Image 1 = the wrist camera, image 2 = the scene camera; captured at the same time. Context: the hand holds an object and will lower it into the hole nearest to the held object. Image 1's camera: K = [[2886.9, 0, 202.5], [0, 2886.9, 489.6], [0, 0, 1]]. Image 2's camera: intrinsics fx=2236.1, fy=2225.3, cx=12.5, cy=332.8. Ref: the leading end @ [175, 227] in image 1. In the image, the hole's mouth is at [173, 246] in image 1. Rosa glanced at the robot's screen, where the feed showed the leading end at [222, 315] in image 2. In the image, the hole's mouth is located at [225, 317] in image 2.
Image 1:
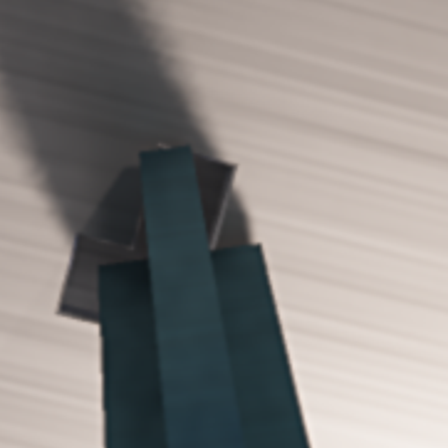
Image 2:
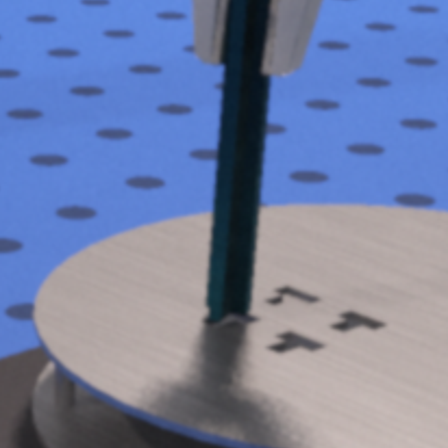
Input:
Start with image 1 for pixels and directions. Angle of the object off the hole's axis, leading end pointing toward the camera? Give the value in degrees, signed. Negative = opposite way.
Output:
-1
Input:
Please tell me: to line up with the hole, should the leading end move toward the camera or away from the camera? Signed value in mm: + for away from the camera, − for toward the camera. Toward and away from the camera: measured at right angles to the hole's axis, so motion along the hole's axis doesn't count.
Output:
+1.5
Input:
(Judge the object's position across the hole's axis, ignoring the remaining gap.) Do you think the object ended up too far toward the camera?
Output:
Yes
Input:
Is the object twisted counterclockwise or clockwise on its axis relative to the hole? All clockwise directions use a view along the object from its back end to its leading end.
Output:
Counterclockwise
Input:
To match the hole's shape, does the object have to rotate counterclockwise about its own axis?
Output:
No
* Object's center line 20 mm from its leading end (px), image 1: [188, 317]
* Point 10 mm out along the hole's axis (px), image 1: [185, 291]
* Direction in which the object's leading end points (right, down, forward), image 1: [-0.04, -0.33, 0.94]
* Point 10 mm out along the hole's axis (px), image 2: [227, 278]
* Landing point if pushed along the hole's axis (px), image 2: [222, 319]
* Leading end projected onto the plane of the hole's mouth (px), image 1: [174, 222]
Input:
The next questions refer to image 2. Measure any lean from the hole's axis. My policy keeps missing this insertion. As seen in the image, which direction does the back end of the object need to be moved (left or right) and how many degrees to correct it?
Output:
Left, 2 degrees
